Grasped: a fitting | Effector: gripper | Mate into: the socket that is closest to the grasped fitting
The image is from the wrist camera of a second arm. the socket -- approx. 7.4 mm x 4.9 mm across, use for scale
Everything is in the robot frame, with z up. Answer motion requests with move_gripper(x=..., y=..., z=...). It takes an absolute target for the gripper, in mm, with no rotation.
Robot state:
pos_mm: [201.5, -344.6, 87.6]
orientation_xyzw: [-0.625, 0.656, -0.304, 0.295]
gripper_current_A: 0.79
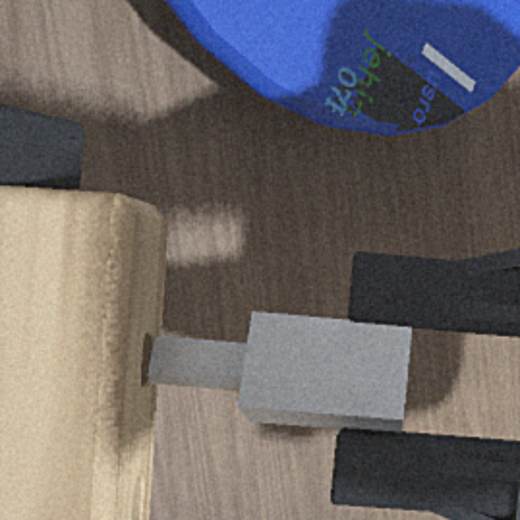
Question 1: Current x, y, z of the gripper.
[201.5, -344.6, 87.6]
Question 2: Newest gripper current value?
0.79 A
